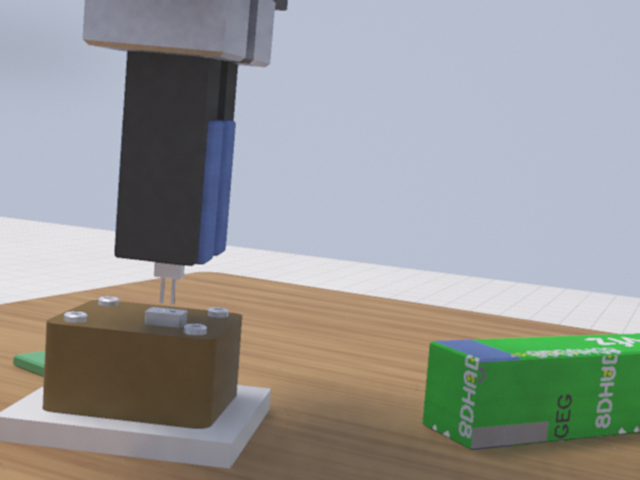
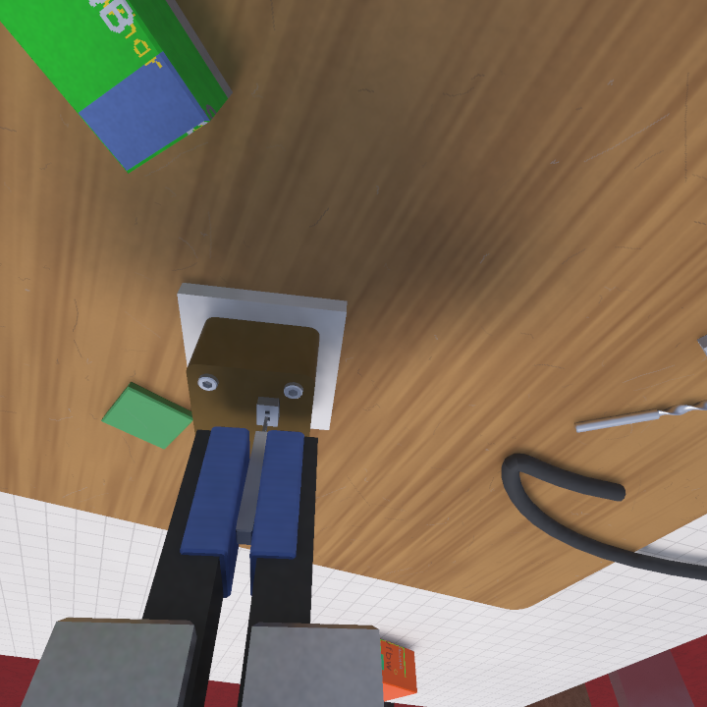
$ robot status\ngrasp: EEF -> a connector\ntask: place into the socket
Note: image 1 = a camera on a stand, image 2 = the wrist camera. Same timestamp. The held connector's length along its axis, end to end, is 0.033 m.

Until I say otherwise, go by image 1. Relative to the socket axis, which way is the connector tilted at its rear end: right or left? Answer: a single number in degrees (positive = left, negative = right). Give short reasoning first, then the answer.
Leading end at (167, 303)
10 mm back along its center line: (170, 259)
If it were straight, that would be at (169, 259)
The difference has a component of 0.2 px right
At about 4.54 px/mm, that's 0.2 / 4.54 = 0.0 mm
Its rear end leans asin(0.0 / 10) = 0° that way
=> 0
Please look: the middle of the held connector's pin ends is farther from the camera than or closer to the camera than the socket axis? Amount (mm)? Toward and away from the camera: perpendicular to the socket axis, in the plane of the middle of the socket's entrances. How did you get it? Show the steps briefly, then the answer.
Image 1: leading end at (167, 303), socket at (166, 310)
Image 2: leading end at (266, 420), socket at (267, 415)
Let g be the gap along the axis, d the offset away from image 1's camera, and s the offset to the right in image 1
s ≈ 0.0 mm
In image 1 it looks 1.7 mm out along the axis: 0.98 g + 0.19 d = 1.7
In image 2 it looks 0.0 mm across the axis (right is positive): -0.93 d - 0.37 s = 0.0
Solving: g = 1.7 mm, d = 0.0 mm
=> 0.0 mm
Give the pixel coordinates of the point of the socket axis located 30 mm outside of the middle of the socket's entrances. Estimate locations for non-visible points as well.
(174, 177)
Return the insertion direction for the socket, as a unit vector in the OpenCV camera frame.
[-0.08, 0.99, 0.11]
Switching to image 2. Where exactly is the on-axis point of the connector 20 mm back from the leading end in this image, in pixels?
(254, 485)
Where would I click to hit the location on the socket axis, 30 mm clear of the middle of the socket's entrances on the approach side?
(247, 518)
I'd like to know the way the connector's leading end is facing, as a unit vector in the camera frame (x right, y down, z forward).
[0.01, -0.66, 0.75]
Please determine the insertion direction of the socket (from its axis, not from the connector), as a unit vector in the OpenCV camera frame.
[0.01, -0.67, 0.75]
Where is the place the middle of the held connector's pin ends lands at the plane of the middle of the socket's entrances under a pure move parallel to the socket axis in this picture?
(267, 415)
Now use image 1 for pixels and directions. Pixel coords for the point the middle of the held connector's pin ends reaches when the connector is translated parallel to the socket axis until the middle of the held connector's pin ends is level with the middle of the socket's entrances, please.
(166, 310)
